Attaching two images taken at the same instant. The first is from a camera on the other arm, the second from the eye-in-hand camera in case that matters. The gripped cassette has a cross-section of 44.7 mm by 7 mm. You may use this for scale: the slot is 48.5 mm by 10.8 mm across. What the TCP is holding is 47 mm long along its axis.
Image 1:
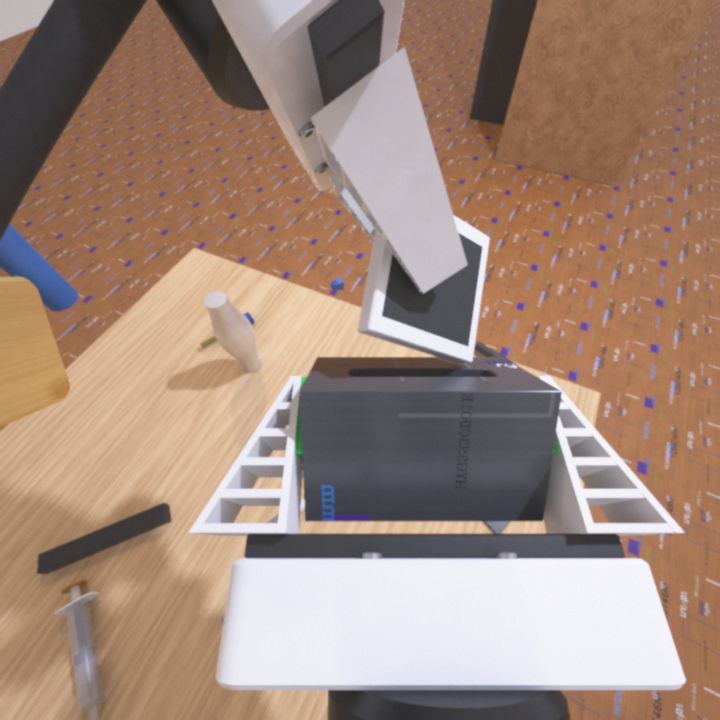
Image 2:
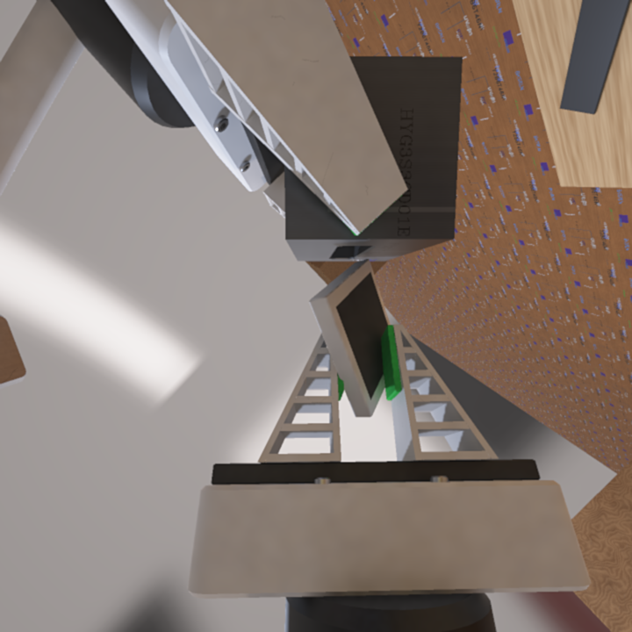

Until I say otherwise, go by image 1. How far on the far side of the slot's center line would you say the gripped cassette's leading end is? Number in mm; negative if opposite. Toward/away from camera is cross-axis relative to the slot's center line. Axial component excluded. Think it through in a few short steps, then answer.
Image 1: leading end at (418, 348), slot at (421, 372)
Image 2: leading end at (342, 276), slot at (348, 253)
Let g be the gap along the axis, d the offset away from image 1's camera, and s the offset to the right in image 1
s ≈ -1.2 mm
In image 1 it looks 7.5 mm out along the axis: 0.97 g + 0.26 d = 7.5
In image 2 it looks -1.9 mm across the axis (right is positive): 0.96 d - 0.28 s = -1.9
Solving: g = 8.4 mm, d = -2.3 mm
Answer: -2.3

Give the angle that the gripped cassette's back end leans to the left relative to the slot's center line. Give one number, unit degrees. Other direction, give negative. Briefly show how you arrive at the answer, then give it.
Leading end at (418, 348)
10 mm back along its center line: (423, 319)
If it were straight, that would be at (420, 317)
The difference has a component of 3.5 px to the right
At about 3.15 px/mm, that's 3.5 / 3.15 = 1.1 mm
Its back end leans asin(1.1 / 10) = 6° that way, so its leading end points to the left
Answer: -6

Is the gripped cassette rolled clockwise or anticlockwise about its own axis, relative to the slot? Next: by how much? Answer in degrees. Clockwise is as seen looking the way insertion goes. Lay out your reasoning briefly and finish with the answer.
Across its leading end, its midline runs from (363, 331) to (464, 363)
Matched to the slot, that would run from (352, 336) to (485, 360)
So it's rolled about 31° anticlockwise
Answer: anticlockwise, 31°

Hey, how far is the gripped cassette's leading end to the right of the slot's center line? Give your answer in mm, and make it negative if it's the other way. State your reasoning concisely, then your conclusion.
Leading end at (418, 348), slot at (421, 372)
Gap along the axis ≈ 8.4 mm
Pushed straight in, it lands at (417, 373)
Its miss has a component of 3.6 px to the left
Scale that way ≈ 3.05 px/mm
Offset = 3.6 / 3.05 = 1.2 mm
Answer: -1.2

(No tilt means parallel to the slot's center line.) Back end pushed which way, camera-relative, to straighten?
Toward the camera.

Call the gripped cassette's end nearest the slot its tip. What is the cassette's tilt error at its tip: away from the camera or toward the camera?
The tip is off by 22° toward the camera.

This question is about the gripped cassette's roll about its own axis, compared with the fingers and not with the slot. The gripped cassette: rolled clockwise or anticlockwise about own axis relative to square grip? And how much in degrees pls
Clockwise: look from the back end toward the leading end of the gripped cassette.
anticlockwise, 29°
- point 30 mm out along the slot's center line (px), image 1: (425, 280)
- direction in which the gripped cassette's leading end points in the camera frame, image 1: [-0.17, 0.98, -0.12]
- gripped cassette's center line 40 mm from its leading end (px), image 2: (375, 368)
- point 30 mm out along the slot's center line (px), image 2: (347, 333)
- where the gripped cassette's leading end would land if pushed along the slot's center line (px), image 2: (342, 253)
